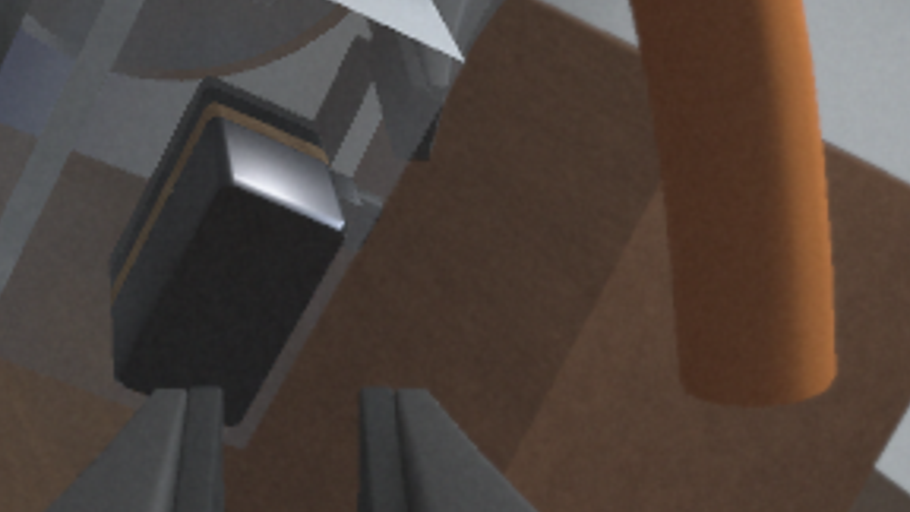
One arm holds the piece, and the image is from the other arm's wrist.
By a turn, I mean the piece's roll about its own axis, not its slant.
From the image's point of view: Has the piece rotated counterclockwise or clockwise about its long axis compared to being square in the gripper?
clockwise
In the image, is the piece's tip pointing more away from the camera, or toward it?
toward
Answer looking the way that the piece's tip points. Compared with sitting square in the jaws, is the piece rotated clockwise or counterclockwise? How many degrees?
counterclockwise, 16°
